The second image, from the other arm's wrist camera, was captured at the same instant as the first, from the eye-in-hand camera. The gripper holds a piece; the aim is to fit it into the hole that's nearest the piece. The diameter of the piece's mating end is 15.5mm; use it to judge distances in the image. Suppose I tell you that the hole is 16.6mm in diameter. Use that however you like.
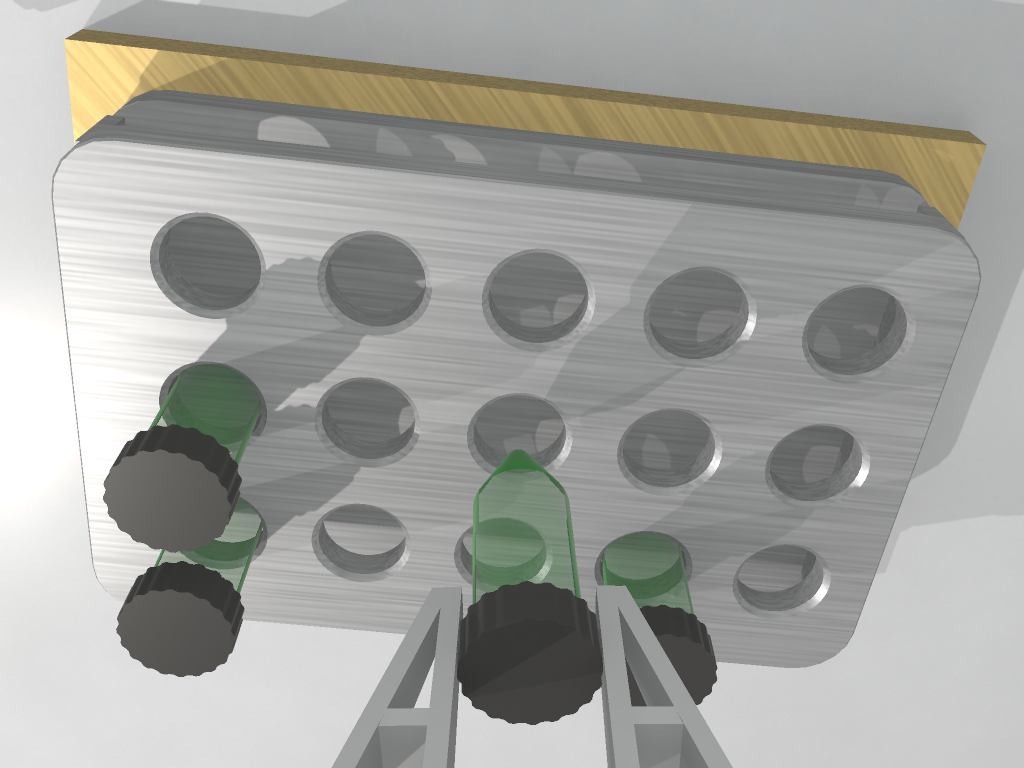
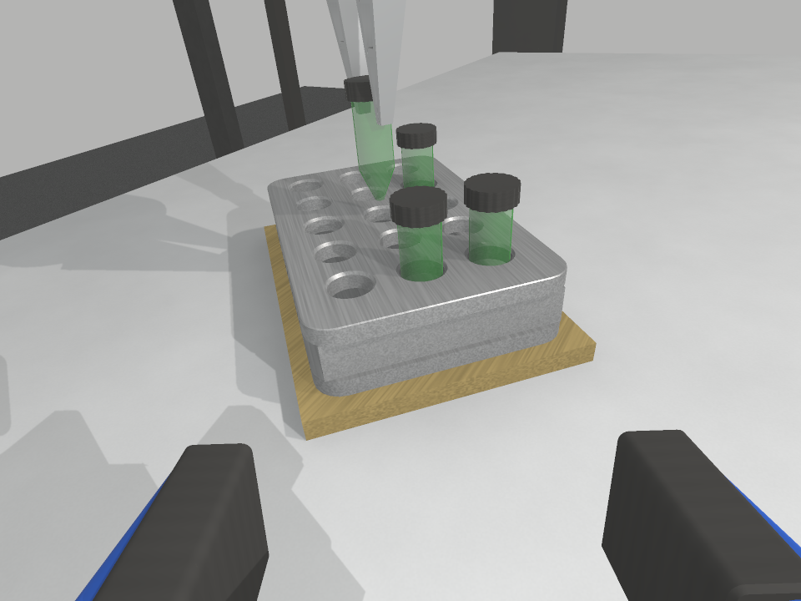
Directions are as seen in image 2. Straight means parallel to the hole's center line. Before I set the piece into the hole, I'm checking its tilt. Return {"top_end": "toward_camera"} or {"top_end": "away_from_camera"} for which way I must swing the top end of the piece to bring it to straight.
{"top_end": "toward_camera"}
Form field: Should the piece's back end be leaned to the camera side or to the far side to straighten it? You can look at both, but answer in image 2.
The back end should be leaned 2° to the camera side.
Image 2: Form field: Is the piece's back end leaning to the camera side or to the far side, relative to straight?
The back end leans 2° to the far side.
